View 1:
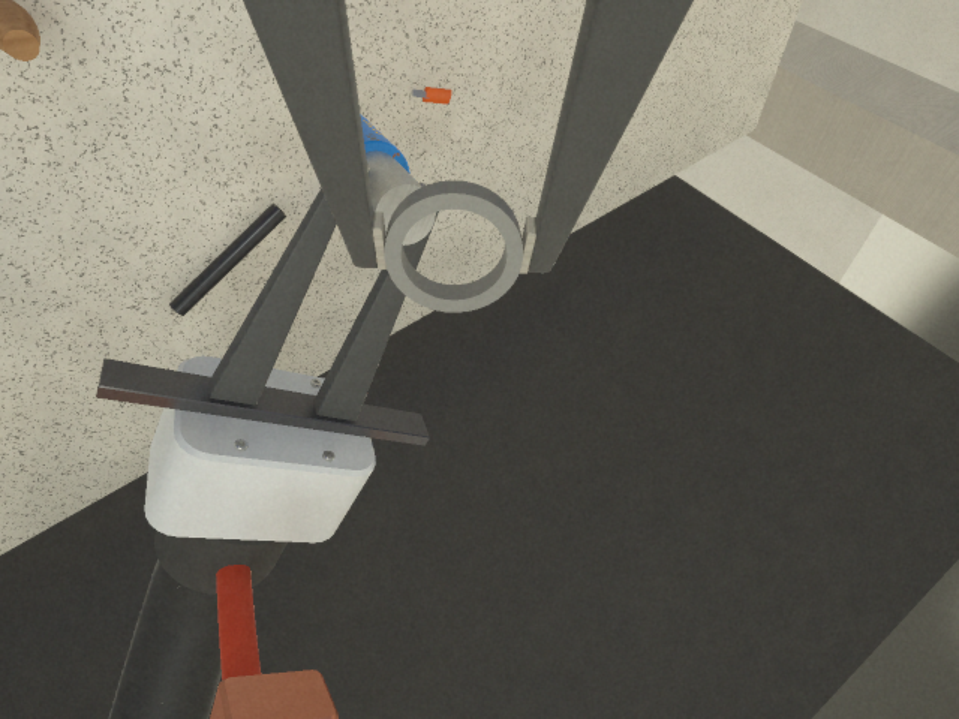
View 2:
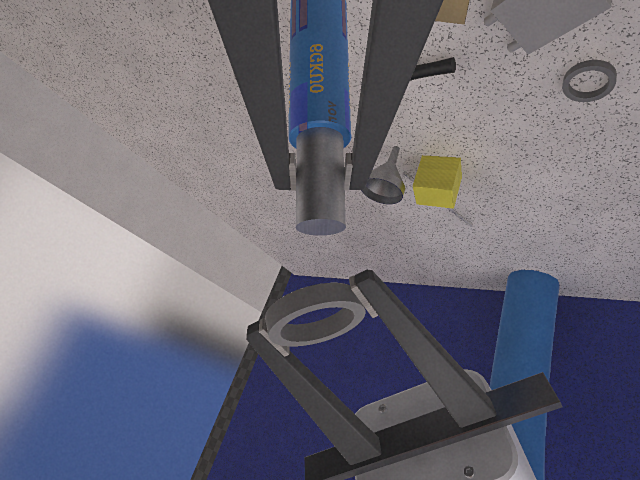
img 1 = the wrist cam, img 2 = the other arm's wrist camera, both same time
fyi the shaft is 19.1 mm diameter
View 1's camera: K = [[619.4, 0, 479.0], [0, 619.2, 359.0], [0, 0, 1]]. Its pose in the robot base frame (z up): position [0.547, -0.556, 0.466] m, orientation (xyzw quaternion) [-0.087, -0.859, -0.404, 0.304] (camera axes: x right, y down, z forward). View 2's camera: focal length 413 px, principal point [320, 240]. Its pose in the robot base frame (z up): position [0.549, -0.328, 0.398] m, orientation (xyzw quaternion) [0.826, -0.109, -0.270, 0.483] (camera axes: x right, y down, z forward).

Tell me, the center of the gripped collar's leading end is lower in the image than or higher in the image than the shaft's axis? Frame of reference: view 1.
Higher
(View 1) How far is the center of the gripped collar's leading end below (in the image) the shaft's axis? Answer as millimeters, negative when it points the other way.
-2.4
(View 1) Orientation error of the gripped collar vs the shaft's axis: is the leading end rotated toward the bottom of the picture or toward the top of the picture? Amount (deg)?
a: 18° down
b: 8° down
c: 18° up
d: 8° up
d
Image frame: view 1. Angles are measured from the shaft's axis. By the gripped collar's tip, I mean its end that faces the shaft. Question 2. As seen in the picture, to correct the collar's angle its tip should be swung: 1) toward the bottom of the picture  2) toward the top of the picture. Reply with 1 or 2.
1
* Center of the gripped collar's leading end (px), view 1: [454, 242]
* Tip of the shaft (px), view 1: [406, 215]
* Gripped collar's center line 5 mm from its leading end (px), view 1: [454, 252]
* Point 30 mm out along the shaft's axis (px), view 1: [437, 254]
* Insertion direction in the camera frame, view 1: [-0.37, -0.52, 0.77]
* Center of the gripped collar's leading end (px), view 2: [313, 307]
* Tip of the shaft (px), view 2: [320, 227]
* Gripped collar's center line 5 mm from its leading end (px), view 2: [316, 319]
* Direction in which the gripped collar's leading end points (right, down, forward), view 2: [-0.25, -0.80, 0.54]
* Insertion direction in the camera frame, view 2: [-0.01, -0.95, 0.30]
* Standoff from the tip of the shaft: 29.7 mm
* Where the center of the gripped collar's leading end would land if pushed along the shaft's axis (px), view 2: [312, 231]
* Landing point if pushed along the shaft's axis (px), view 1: [420, 205]
